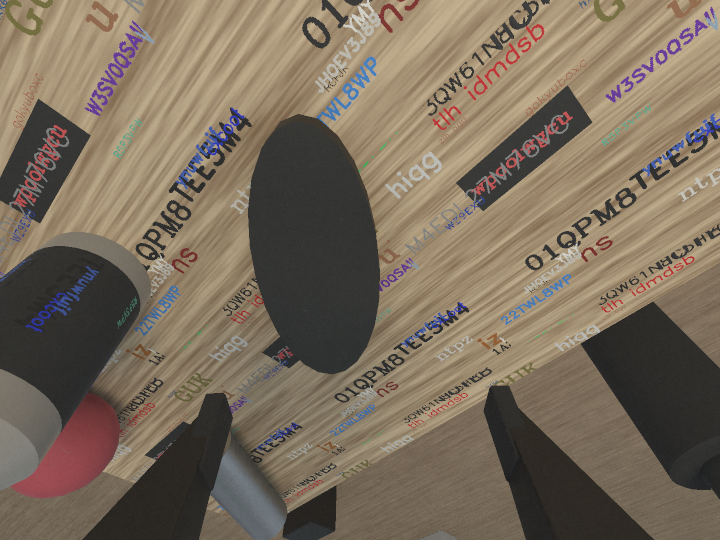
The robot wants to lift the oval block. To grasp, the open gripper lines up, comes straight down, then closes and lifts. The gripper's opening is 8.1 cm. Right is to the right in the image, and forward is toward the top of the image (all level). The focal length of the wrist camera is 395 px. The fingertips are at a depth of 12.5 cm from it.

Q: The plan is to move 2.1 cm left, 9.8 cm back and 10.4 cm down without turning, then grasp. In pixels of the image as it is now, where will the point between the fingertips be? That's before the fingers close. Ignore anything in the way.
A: [325, 364]

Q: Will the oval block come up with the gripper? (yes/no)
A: no
